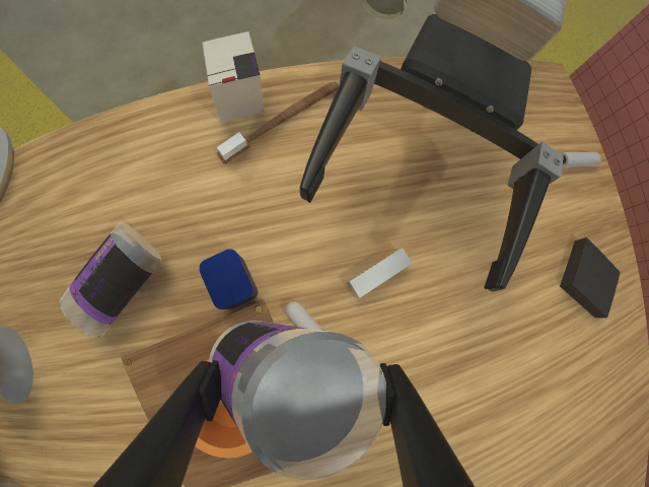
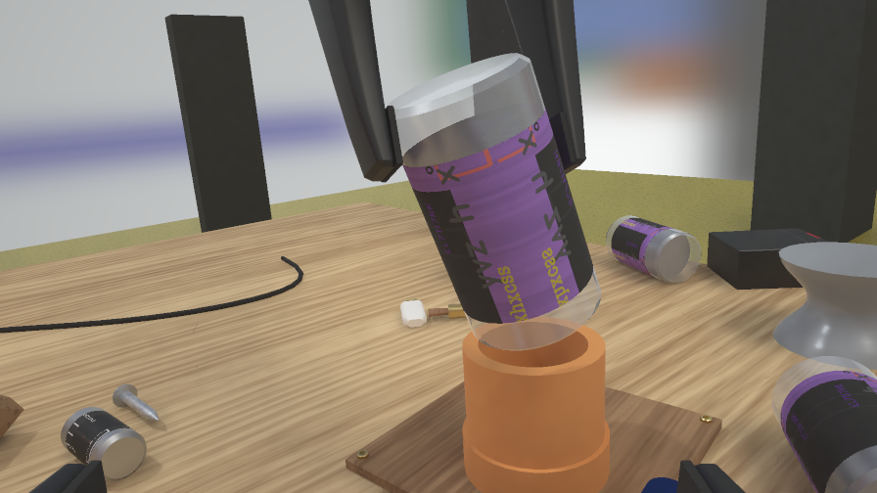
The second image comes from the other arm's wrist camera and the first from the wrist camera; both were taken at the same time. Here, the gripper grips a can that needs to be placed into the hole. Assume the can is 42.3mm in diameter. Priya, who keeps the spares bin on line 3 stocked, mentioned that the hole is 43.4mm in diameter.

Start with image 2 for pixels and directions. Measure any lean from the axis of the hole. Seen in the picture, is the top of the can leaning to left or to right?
left
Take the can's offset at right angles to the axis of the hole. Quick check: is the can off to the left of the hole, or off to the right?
It's off to the right.
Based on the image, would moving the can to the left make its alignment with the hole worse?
No
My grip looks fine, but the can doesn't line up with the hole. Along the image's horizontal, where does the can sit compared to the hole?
To the right of it.
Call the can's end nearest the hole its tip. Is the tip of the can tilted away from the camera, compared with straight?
Yes
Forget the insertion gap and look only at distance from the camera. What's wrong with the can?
Too close to the camera.
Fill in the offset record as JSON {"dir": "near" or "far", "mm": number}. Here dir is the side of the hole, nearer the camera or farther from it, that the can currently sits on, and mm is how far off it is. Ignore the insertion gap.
{"dir": "near", "mm": 40.5}
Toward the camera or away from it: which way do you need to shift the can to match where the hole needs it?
Away
